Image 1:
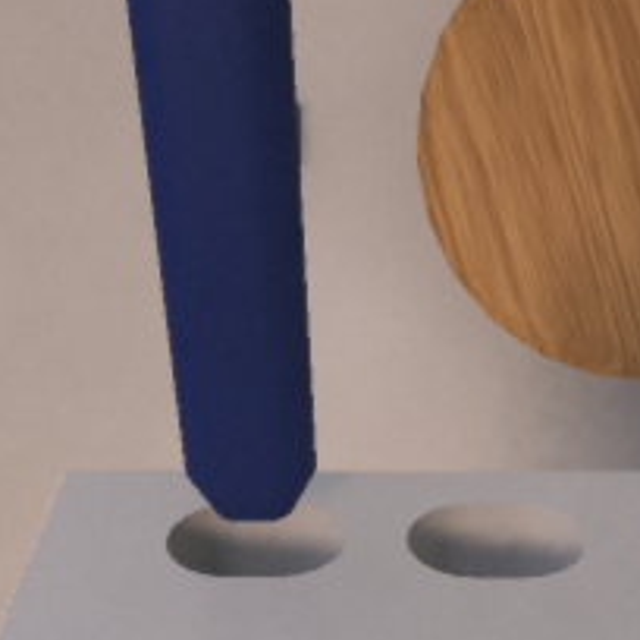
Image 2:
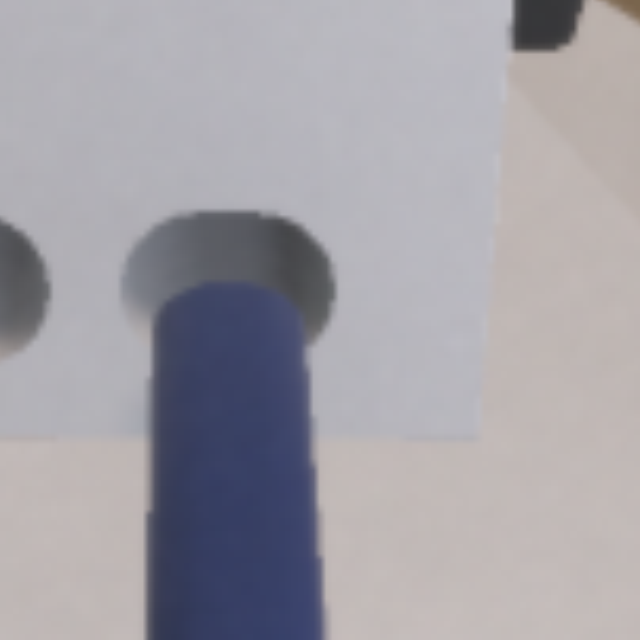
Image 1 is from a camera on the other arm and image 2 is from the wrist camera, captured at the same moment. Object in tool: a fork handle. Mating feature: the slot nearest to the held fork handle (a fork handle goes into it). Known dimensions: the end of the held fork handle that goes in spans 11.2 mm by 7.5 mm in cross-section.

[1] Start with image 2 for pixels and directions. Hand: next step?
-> It's lined up and straight, so guide it straight in.
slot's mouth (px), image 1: [257, 538]
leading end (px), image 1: [254, 508]
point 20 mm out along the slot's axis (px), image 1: [237, 320]
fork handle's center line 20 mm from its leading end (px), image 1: [234, 283]
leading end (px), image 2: [228, 310]
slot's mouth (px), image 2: [228, 291]
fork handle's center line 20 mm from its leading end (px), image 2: [231, 449]
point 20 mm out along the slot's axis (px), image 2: [231, 426]
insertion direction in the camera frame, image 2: [-0.02, -0.66, 0.75]
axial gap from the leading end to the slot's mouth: 3.0 mm
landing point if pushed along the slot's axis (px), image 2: [228, 291]
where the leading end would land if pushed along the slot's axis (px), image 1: [257, 538]

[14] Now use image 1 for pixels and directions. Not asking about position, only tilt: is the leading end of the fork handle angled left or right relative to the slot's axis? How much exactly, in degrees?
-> 0 deg

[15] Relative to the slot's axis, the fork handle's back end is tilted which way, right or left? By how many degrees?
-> 0 deg

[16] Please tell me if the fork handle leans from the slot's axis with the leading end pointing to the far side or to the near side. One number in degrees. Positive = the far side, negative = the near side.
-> 0
